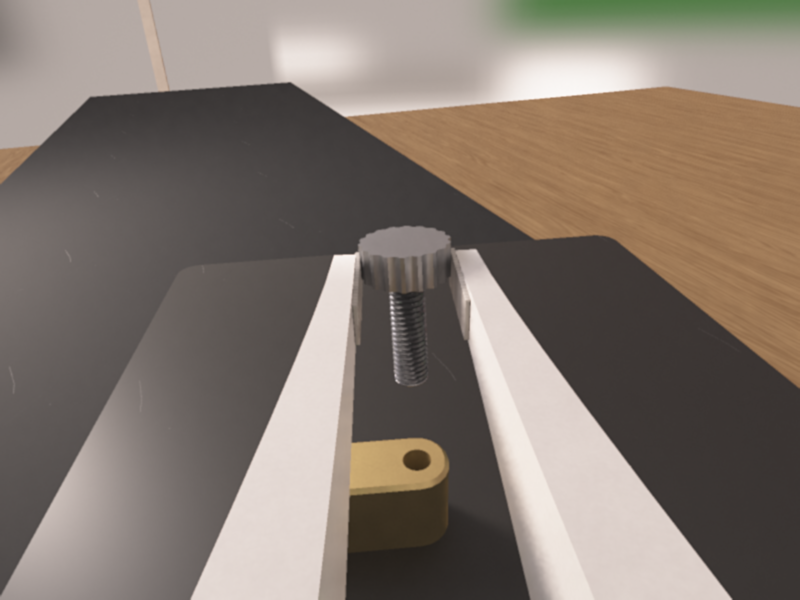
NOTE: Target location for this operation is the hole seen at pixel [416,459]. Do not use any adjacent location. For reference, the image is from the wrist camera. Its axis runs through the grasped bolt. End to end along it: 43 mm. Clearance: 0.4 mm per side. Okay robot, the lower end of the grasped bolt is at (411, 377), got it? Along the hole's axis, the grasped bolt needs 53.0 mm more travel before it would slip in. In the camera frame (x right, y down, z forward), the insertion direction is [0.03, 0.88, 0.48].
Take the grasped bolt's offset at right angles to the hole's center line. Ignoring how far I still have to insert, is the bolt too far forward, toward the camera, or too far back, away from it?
It's too far forward.

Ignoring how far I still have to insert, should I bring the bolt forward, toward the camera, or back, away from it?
I should bring it back.

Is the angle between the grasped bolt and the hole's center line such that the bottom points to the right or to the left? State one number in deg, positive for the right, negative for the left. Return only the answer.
1

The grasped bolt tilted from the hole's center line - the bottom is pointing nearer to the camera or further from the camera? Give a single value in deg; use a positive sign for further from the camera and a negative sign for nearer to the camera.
-3

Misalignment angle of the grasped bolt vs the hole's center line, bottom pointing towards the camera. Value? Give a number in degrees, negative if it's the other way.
3

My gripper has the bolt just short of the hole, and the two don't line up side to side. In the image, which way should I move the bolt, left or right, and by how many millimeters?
Right, 1 mm

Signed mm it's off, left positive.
1 mm
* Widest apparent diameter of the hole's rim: 29 px
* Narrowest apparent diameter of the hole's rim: 21 px
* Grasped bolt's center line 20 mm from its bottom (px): (408, 317)
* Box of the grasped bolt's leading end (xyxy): [395, 368, 427, 387]
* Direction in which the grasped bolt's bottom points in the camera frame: [0.05, 0.90, 0.44]
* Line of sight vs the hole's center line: 45°
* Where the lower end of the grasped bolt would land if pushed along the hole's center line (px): (414, 503)
